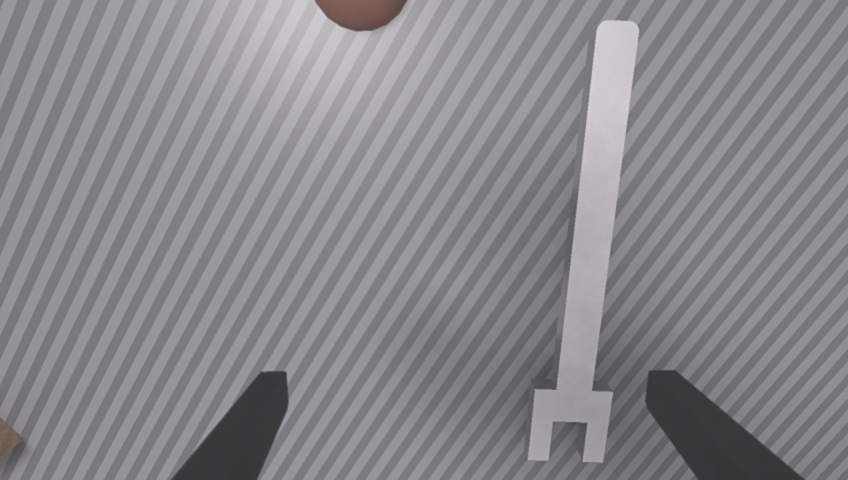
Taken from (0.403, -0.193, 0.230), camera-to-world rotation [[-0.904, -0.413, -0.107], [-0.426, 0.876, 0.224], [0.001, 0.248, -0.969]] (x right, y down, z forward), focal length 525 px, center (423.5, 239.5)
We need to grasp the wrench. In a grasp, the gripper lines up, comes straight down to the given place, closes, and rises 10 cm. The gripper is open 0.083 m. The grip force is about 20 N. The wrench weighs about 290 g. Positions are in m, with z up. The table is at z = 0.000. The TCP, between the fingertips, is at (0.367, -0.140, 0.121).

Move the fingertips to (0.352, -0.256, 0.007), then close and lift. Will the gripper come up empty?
Yes

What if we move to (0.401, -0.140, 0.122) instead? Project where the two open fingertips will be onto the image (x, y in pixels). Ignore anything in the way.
(142, 333) and (517, 332)

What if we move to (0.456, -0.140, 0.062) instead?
(76, 187) and (335, 186)
